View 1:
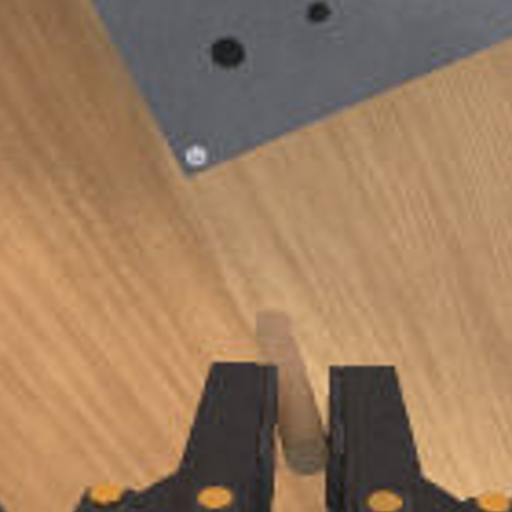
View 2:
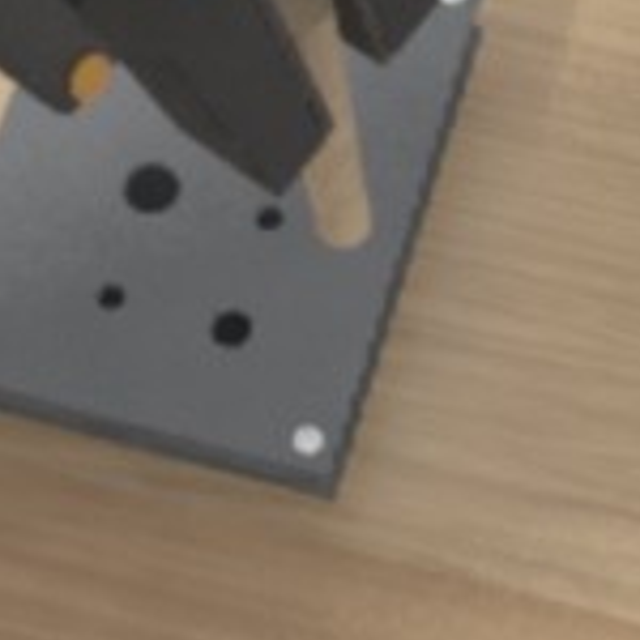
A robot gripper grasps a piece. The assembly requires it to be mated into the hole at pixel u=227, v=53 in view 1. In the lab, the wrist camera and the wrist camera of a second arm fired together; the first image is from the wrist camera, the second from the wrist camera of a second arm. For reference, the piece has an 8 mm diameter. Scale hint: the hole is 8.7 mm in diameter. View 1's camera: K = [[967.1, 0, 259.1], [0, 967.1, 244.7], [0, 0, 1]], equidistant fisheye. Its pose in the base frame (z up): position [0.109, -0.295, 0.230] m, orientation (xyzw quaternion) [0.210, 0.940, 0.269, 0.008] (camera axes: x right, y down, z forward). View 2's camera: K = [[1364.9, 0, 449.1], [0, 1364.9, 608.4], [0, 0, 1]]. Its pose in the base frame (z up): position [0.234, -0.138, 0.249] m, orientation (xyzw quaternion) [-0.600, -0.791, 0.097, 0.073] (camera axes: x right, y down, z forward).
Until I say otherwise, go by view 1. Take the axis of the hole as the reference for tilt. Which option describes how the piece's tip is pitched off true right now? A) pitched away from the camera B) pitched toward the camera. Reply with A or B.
A
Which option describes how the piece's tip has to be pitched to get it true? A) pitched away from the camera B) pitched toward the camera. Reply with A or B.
B
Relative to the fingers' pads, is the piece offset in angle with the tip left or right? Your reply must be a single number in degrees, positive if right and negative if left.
-10.2
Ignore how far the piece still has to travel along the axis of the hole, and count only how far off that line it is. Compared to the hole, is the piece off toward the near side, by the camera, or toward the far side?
Toward the far side, 34 mm.
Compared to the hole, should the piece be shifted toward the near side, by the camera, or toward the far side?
Toward the near side, 34 mm.
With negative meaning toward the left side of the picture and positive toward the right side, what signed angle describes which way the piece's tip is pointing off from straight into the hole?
-2.4°
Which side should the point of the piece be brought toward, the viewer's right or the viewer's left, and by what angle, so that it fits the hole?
The viewer's right, 2.4°
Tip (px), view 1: (272, 325)
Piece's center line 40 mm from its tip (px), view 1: (304, 442)
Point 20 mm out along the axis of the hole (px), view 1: (232, 81)
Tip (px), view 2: (343, 224)
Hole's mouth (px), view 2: (231, 327)
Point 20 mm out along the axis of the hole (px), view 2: (214, 280)
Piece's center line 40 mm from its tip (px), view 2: (303, 30)
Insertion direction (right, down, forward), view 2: [0.00, 0.24, 0.97]
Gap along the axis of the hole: 73 mm
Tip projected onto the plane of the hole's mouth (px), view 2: (371, 412)
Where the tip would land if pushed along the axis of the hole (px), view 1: (243, 170)
